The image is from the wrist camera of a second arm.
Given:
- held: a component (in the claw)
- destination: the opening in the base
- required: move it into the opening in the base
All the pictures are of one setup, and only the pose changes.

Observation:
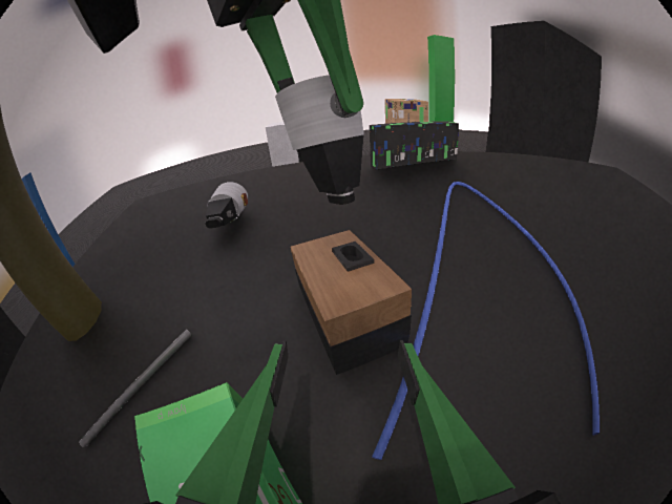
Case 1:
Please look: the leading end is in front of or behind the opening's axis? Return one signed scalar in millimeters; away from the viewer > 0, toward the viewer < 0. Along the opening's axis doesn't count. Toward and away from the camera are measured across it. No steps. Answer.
6.3
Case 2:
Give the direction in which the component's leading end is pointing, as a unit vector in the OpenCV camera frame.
[0.22, 0.88, 0.42]

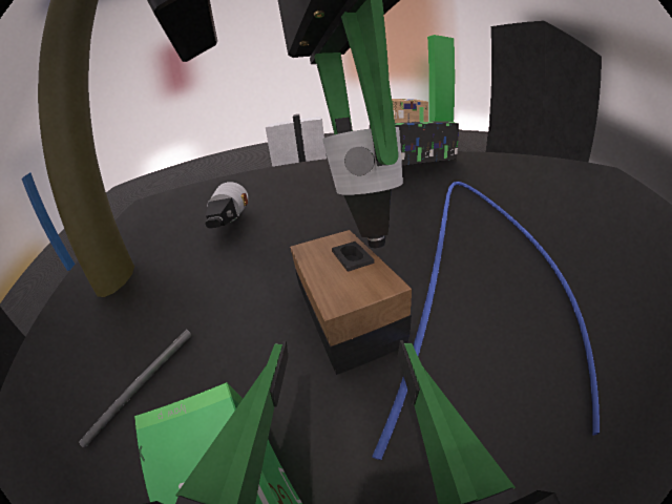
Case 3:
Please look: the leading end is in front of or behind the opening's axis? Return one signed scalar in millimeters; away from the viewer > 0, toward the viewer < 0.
6.3
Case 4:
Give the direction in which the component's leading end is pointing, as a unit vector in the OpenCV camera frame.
[0.18, 0.91, 0.37]

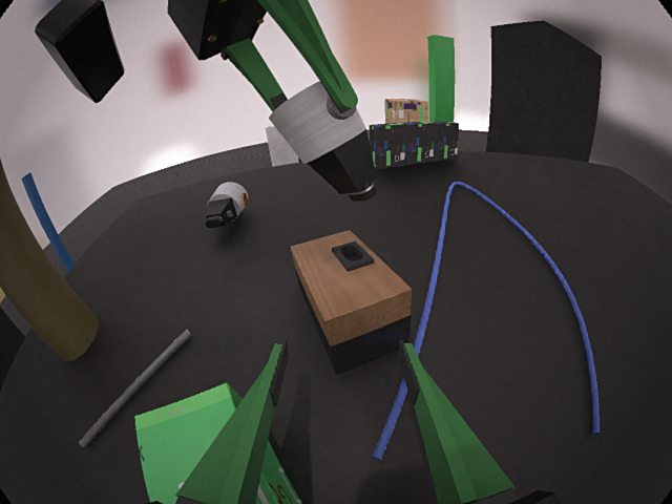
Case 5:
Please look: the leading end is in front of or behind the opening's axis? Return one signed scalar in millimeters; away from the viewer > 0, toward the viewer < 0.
9.6
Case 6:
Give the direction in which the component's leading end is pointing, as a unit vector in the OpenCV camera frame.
[0.50, 0.75, 0.43]

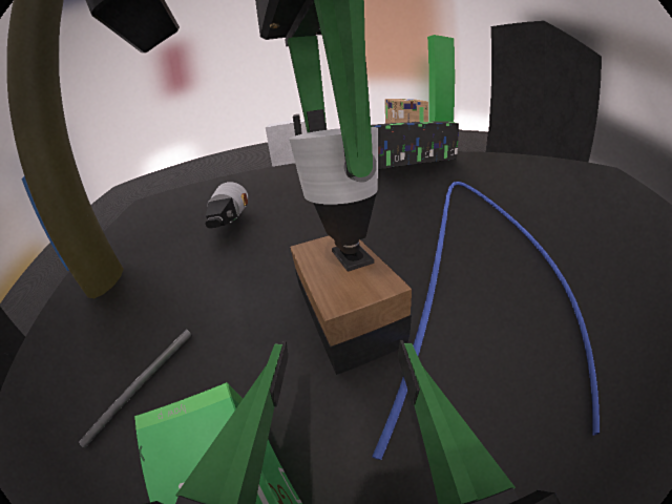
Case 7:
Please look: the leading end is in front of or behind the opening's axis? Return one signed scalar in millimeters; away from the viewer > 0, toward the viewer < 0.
-0.5
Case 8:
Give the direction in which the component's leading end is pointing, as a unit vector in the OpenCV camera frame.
[0.12, 0.85, 0.52]

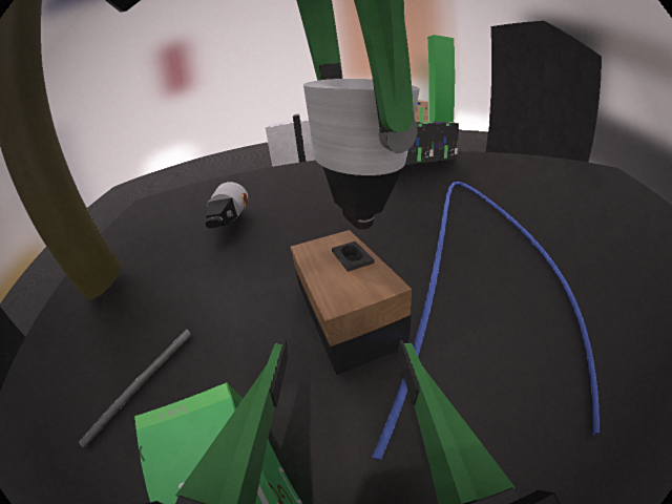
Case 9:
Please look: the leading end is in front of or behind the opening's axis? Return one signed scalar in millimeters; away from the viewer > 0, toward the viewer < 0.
-12.4
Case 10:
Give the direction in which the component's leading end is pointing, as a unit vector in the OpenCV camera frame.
[0.02, 0.72, 0.69]

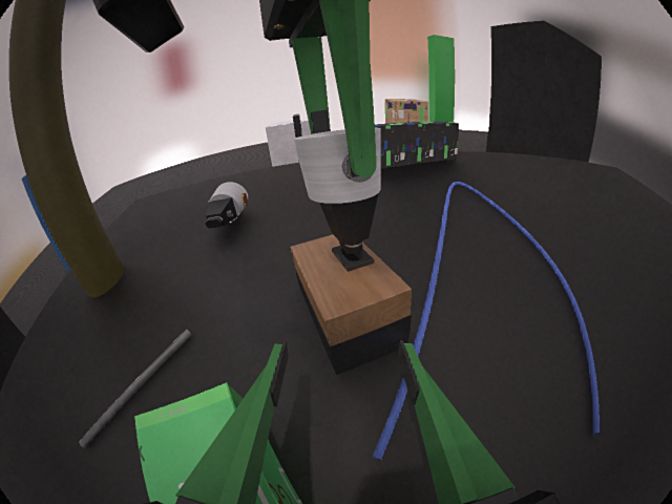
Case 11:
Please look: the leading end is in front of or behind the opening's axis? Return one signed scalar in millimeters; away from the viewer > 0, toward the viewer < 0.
0.0
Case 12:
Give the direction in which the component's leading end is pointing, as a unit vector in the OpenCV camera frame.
[0.13, 0.86, 0.50]

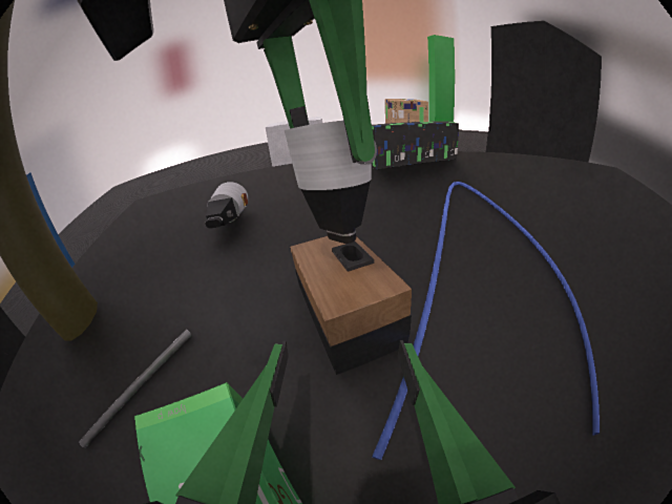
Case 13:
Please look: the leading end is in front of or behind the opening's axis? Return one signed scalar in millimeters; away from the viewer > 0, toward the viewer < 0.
2.5
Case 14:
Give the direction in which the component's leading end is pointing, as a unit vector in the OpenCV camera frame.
[0.13, 0.88, 0.45]

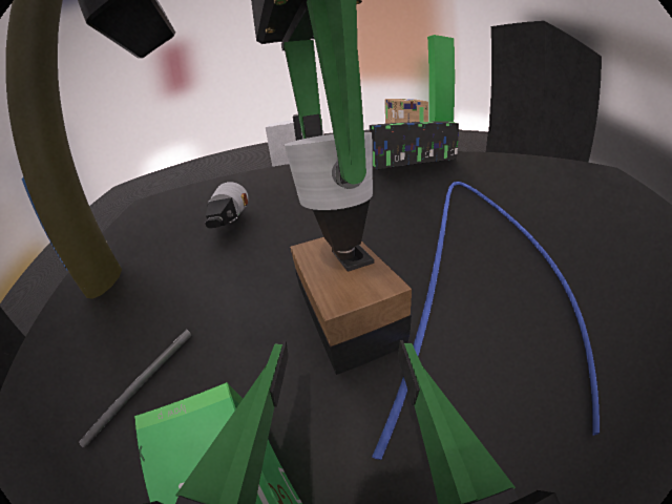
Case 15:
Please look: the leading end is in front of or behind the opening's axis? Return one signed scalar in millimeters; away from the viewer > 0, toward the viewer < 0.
-1.9
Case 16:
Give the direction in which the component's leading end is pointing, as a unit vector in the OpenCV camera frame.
[0.13, 0.86, 0.50]
